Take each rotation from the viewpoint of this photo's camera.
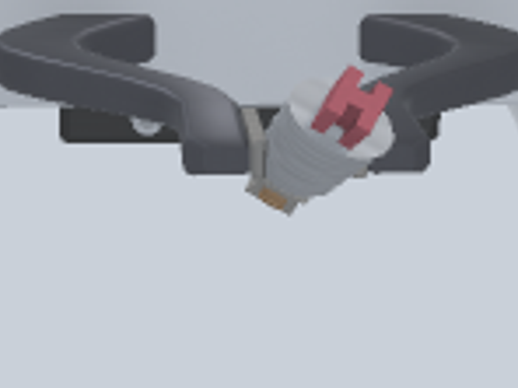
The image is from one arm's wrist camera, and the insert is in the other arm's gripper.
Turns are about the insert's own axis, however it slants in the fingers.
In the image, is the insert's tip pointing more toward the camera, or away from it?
toward
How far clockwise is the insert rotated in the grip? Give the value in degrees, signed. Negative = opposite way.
30
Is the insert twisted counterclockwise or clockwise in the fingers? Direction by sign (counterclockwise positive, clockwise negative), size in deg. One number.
-30
